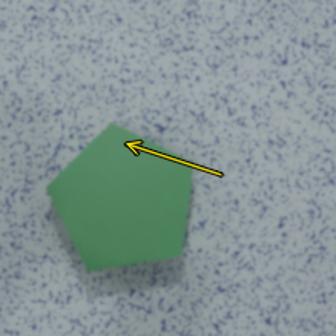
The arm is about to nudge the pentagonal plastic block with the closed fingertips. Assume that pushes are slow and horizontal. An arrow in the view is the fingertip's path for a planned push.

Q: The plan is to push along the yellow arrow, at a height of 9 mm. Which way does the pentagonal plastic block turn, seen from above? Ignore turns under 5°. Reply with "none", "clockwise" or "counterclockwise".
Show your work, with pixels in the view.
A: The push goes from (221, 174) to (127, 144).
In the view, it goes mostly left.
The center of mass is at (124, 201).
The push's line passes above the center of mass.
Pushing left, above the center of mass, turns it counterclockwise.
Answer: counterclockwise
